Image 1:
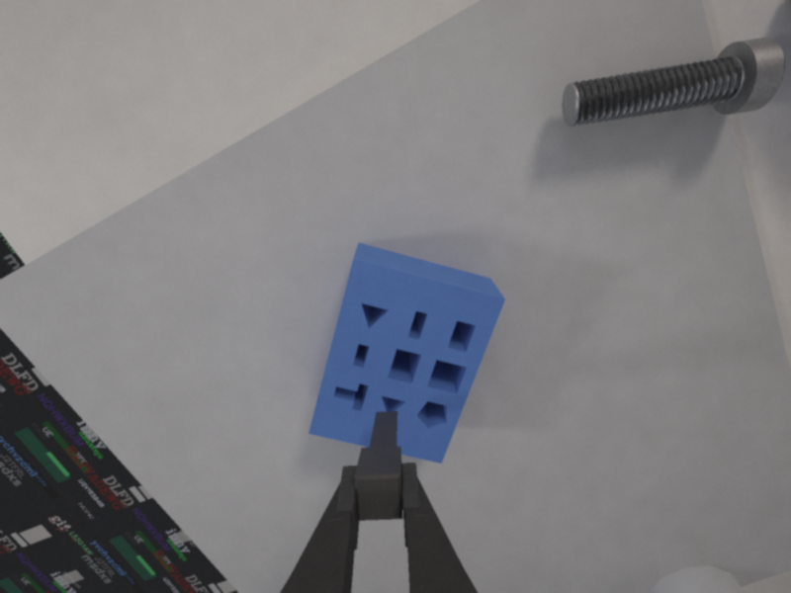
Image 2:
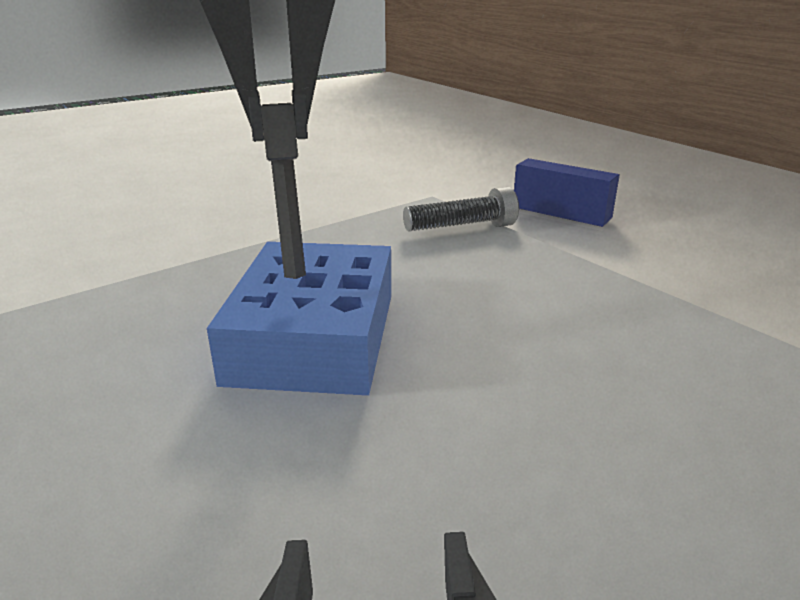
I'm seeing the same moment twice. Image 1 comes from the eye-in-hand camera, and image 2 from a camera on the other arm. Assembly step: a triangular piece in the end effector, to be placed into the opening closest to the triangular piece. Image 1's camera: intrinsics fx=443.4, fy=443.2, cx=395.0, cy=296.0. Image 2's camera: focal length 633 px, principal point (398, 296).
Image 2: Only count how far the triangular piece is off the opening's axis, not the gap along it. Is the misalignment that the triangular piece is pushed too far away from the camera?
Yes
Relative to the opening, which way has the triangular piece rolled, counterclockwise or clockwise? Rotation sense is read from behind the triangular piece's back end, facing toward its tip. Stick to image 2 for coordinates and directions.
counterclockwise
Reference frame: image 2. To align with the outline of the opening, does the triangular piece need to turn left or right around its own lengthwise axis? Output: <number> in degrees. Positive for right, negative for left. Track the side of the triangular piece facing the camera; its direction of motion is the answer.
-18
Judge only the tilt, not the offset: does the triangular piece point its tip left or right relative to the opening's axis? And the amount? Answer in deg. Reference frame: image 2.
1° right
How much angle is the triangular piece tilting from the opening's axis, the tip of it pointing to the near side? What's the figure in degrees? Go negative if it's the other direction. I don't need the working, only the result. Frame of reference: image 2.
18
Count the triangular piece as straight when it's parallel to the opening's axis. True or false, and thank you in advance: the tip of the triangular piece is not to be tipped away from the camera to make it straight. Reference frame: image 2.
False
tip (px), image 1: (387, 417)
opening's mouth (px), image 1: (391, 404)
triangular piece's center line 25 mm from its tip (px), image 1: (385, 434)
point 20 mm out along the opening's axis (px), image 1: (391, 427)
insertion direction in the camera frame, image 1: [-0.01, -0.34, 0.94]
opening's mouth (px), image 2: (302, 301)
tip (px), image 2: (295, 277)
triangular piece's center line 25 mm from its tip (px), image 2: (290, 228)
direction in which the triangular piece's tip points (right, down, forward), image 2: [0.08, 0.98, 0.20]
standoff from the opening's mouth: 13.6 mm
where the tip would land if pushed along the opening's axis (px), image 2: (297, 300)
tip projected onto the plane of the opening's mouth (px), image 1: (387, 402)
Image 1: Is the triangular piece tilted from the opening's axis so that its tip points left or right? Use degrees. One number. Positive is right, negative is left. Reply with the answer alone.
1
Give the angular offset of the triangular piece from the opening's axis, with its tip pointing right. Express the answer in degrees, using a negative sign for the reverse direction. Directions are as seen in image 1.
1
